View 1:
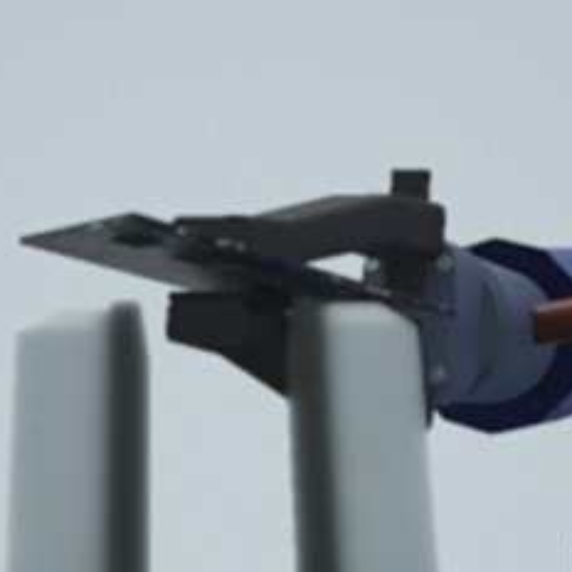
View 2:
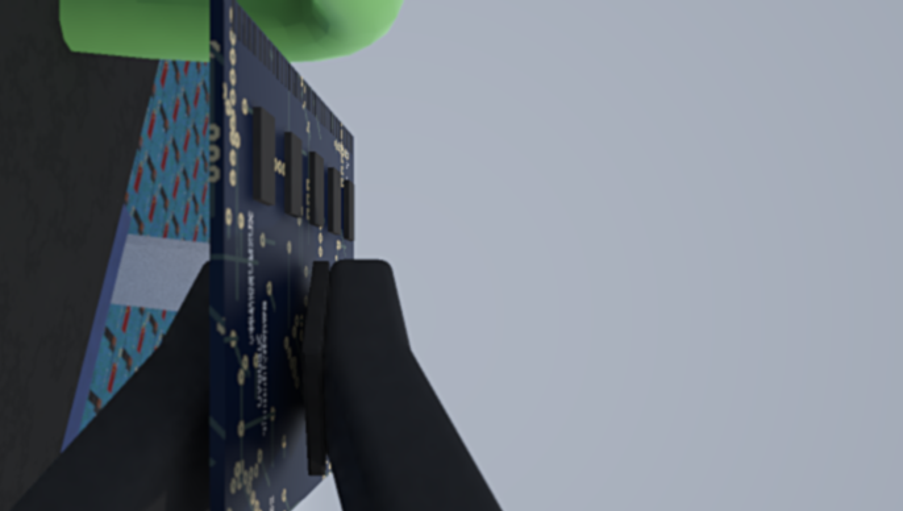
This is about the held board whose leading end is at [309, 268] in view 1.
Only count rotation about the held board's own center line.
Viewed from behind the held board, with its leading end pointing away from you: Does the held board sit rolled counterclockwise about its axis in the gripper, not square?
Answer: Yes
